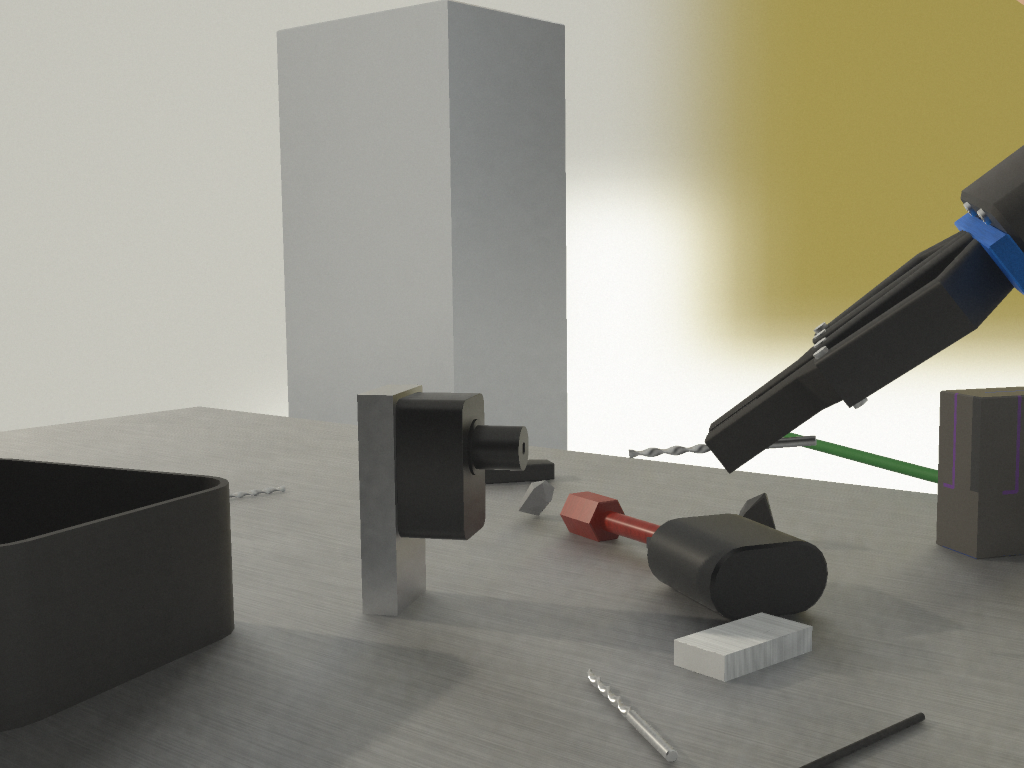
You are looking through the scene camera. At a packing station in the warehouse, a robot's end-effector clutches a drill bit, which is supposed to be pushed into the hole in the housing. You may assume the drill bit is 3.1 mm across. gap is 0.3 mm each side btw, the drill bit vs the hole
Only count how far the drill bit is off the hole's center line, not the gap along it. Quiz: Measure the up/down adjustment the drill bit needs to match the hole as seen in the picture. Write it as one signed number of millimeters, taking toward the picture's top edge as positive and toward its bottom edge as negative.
+1 mm
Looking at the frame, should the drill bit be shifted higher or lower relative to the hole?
Higher
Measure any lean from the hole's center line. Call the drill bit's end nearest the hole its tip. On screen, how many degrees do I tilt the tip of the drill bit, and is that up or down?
6°, up
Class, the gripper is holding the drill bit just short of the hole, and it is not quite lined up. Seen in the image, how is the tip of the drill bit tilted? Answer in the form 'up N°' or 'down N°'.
down 6°
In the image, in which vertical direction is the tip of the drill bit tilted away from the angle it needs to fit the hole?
Down
